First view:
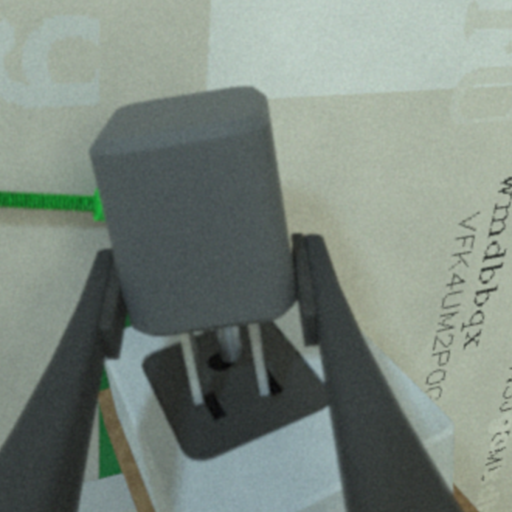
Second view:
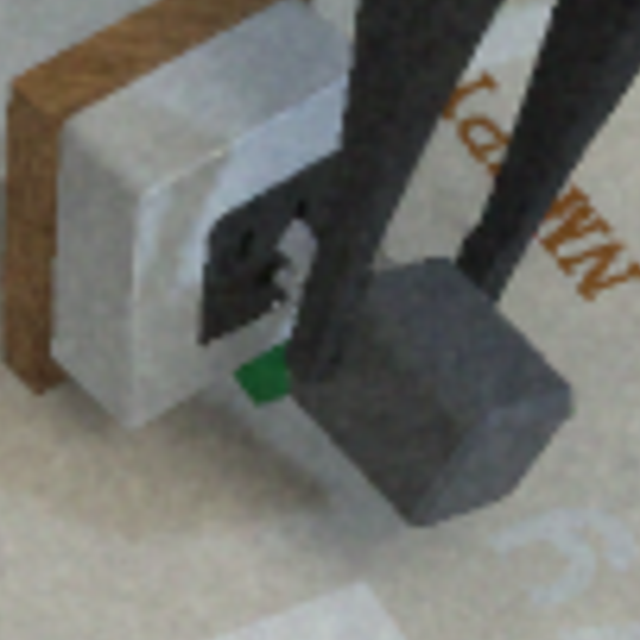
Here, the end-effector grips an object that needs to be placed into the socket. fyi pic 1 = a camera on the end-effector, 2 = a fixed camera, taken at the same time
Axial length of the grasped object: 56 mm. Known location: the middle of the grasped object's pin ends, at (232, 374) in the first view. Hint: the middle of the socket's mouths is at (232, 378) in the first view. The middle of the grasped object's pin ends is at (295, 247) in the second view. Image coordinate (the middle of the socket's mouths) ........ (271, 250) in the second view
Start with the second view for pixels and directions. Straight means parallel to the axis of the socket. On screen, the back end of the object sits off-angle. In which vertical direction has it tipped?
Down
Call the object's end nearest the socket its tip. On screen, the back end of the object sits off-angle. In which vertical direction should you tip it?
Up
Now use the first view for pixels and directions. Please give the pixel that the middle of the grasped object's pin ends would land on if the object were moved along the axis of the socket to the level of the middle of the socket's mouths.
(235, 392)
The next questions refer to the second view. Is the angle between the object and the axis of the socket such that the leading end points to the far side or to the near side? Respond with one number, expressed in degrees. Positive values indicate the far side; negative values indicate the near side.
-6
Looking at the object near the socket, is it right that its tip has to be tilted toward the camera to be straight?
No
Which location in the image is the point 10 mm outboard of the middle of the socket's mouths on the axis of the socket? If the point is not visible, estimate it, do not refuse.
(307, 283)
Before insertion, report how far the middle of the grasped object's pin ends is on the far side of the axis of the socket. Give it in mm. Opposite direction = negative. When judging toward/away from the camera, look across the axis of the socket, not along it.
-2.8
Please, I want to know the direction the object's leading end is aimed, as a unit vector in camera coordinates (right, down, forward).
[-0.61, -0.74, 0.28]
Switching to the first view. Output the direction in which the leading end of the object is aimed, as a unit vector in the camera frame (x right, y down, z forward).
[0.16, 0.94, 0.30]
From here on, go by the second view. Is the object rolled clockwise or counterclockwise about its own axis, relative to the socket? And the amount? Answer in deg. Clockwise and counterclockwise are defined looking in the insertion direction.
24 deg clockwise
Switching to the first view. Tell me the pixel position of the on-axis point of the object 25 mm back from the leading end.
(211, 263)
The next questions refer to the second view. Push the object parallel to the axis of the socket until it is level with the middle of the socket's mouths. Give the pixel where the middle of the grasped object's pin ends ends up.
(277, 231)
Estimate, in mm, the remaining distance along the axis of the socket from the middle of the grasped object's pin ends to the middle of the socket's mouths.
4.9 mm
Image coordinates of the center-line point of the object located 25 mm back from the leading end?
(385, 344)
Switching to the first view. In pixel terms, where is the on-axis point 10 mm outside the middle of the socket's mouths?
(226, 340)
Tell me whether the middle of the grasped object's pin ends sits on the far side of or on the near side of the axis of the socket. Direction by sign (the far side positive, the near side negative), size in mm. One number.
-4.3
